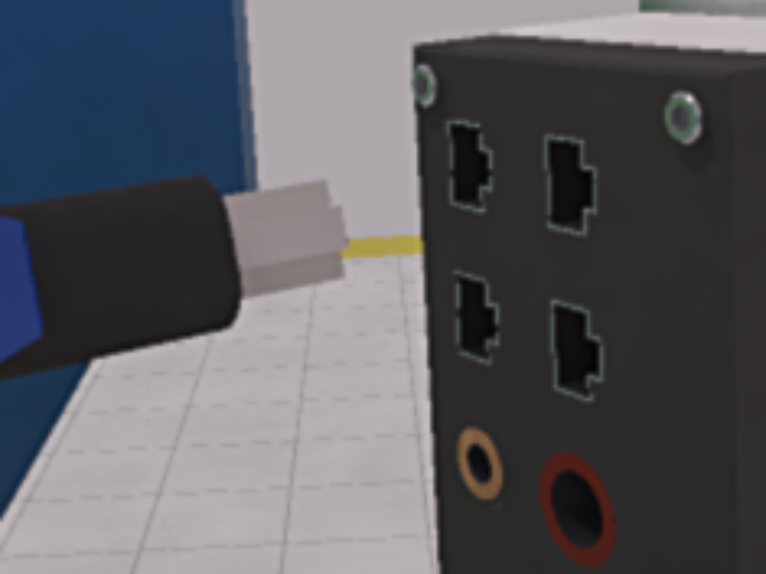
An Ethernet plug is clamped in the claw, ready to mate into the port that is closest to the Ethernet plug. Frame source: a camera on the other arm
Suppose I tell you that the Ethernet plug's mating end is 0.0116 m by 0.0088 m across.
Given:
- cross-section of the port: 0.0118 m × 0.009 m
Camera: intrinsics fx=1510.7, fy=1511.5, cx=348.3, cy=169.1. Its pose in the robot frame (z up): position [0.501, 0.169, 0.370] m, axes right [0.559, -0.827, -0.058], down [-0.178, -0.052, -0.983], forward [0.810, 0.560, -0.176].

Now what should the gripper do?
Roll the Ethernet plug 15 deg clockwise, as seen from its back end. Then slide it straight in.
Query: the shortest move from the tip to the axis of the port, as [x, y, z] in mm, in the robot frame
[0.0, 0.0, 0.0]
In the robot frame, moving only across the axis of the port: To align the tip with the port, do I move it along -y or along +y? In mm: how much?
0.0 mm
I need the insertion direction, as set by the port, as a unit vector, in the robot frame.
[0.92, -0.40, 0.00]
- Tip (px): [323, 231]
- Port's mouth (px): [565, 184]
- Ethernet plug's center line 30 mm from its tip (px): [84, 276]
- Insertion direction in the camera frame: [0.84, -0.14, 0.52]
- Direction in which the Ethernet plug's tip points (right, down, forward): [0.84, -0.14, 0.52]
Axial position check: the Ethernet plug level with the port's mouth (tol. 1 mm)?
No
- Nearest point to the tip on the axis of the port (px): [323, 231]
